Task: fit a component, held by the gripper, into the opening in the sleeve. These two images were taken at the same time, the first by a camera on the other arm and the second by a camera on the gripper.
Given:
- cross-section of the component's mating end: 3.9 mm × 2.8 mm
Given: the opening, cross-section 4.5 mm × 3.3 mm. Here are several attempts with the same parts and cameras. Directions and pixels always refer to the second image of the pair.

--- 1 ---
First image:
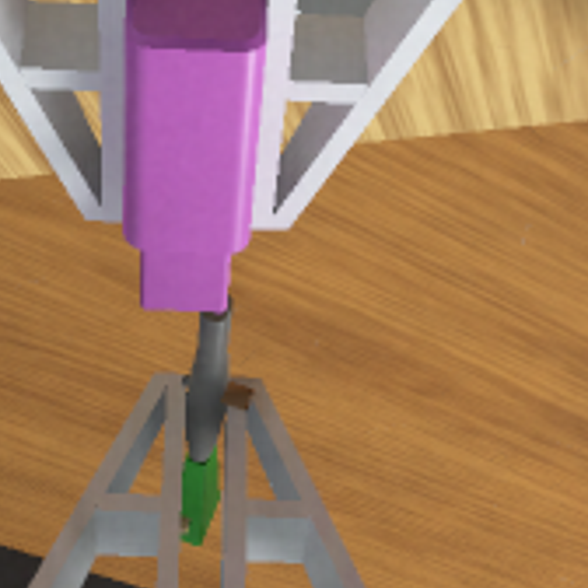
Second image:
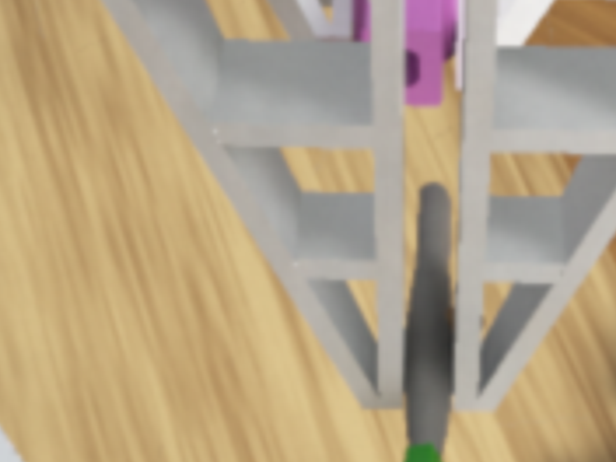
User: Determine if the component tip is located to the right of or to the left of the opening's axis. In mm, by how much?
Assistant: right, 3.4 mm
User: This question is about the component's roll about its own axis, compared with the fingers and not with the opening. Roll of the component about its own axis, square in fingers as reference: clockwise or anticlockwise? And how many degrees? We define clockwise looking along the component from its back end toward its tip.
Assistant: anticlockwise, 18°
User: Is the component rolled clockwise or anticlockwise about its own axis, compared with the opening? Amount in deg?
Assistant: anticlockwise, 18°
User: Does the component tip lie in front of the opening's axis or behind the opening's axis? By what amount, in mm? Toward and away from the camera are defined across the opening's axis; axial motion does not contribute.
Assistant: behind, 6.2 mm
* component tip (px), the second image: (435, 195)
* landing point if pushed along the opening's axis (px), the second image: (436, 121)
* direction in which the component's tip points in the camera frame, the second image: [0.01, -0.81, 0.59]

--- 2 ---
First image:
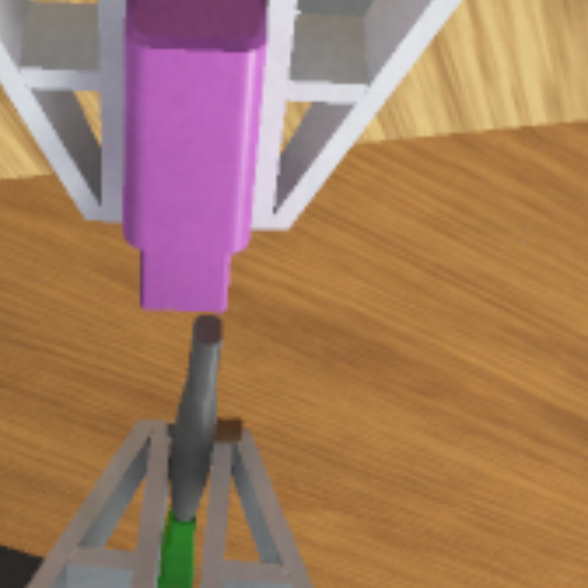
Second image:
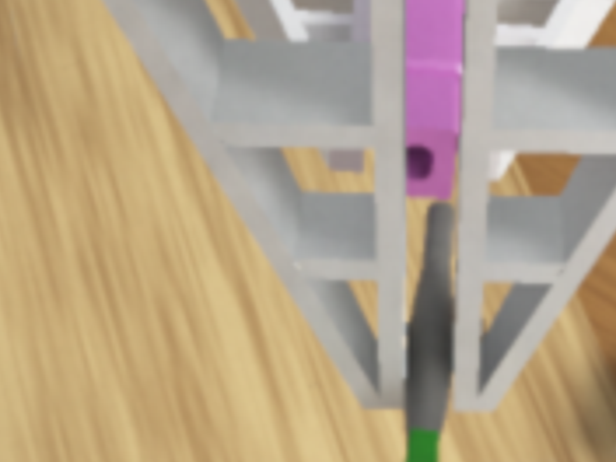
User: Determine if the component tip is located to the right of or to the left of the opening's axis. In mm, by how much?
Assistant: right, 2.4 mm
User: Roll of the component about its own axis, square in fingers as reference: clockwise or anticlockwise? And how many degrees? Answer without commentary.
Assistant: clockwise, 4°
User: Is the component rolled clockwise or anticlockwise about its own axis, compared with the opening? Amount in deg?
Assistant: clockwise, 1°
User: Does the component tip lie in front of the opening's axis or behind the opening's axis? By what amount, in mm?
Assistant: behind, 0.2 mm
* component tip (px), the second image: (440, 215)
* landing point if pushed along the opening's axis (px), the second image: (440, 165)
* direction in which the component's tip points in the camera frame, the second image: [0.03, -0.72, 0.69]

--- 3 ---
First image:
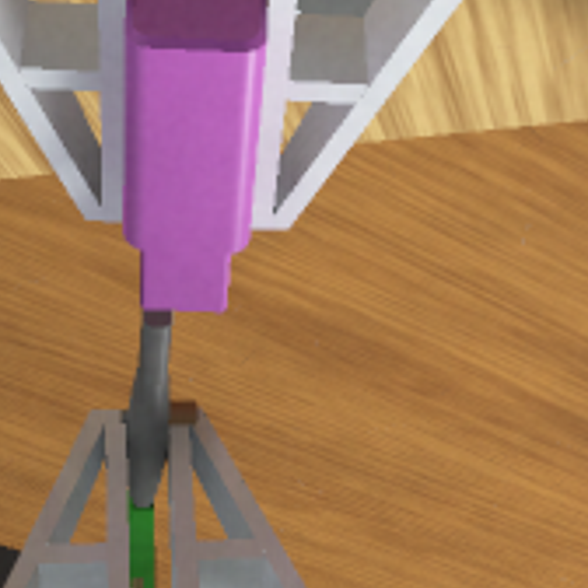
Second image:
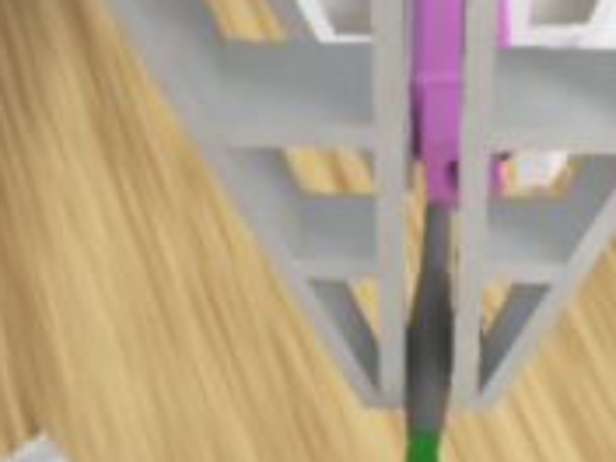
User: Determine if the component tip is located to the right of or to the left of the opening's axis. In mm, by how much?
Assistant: left, 2.3 mm
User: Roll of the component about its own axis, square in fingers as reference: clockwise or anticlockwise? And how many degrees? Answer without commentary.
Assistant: 0°
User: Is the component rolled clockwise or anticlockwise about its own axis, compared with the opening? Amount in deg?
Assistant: clockwise, 5°
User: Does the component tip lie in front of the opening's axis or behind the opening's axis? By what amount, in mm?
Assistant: behind, 0.2 mm
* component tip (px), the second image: (438, 214)
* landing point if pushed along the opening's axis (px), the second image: (439, 177)
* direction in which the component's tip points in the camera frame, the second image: [0.02, -0.73, 0.69]

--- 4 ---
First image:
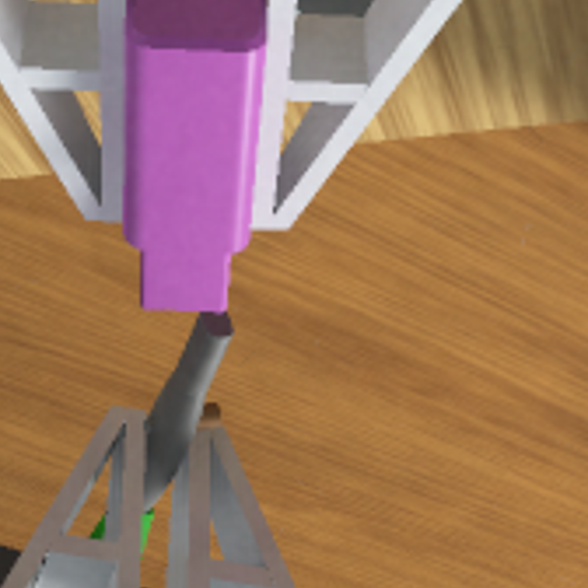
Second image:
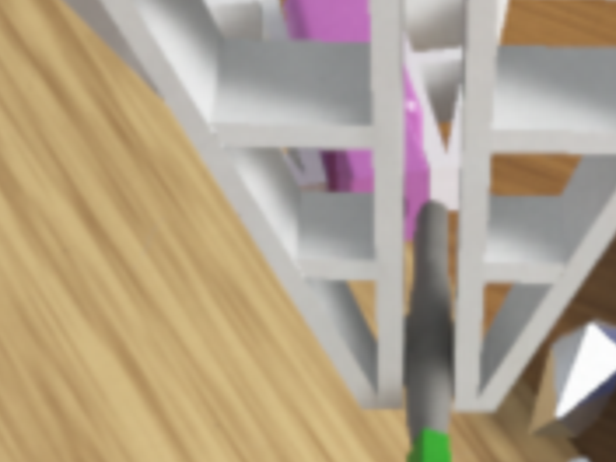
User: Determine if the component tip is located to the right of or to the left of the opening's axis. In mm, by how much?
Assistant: right, 3.6 mm
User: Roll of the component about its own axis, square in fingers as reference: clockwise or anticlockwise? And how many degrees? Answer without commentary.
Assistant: clockwise, 21°
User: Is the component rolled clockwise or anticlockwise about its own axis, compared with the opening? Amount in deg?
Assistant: clockwise, 21°
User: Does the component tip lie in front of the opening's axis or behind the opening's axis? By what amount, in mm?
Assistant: in front, 1.2 mm
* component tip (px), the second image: (431, 214)
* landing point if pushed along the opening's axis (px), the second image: (422, 188)
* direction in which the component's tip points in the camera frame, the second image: [-0.01, -0.73, 0.69]

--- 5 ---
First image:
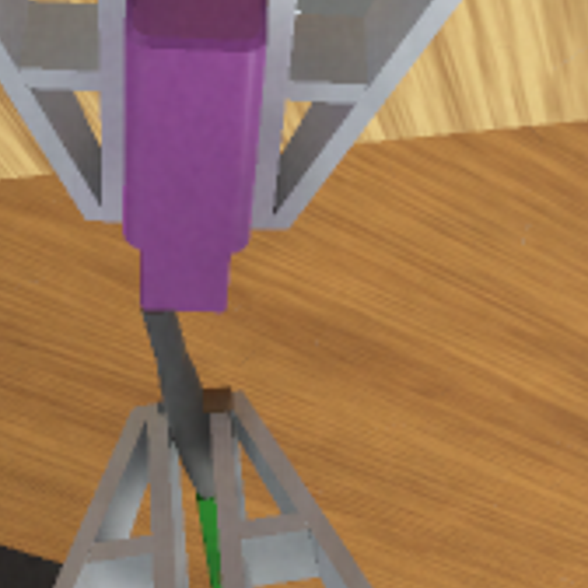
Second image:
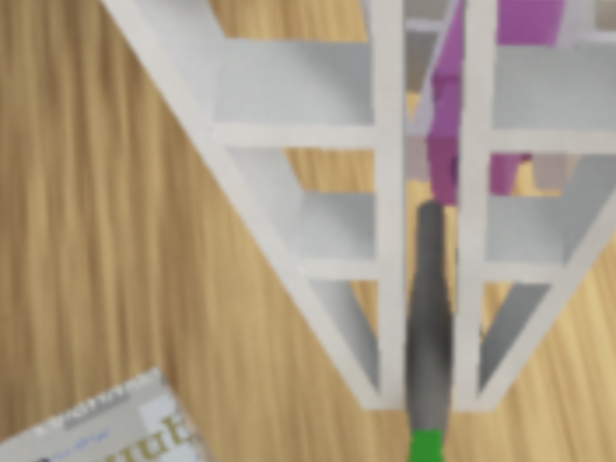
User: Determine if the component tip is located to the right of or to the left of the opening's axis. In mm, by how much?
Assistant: left, 2.1 mm
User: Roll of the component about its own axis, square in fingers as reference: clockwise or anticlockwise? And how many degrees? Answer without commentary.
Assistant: anticlockwise, 6°
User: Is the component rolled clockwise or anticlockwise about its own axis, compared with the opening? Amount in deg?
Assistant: anticlockwise, 1°
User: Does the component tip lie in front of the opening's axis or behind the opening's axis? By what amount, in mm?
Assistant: behind, 1.9 mm
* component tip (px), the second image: (431, 214)
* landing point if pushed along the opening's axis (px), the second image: (442, 180)
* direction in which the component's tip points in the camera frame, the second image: [-0.01, -0.73, 0.69]
